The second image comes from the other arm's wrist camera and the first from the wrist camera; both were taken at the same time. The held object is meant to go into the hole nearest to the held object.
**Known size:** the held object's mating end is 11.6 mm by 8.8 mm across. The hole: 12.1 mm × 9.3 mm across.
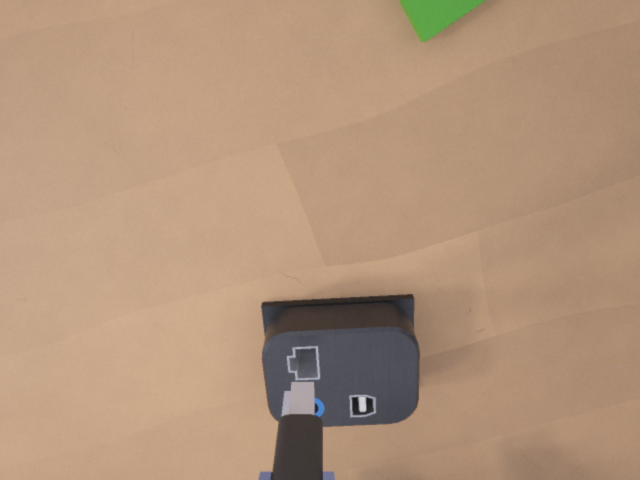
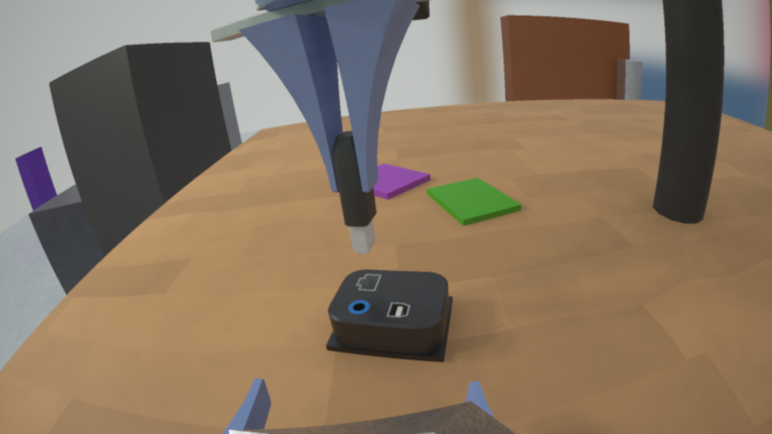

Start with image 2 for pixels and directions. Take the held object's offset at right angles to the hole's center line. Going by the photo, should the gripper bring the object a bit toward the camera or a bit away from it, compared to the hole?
A bit toward the camera, 2.0 mm.
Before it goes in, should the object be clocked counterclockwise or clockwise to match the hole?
counterclockwise
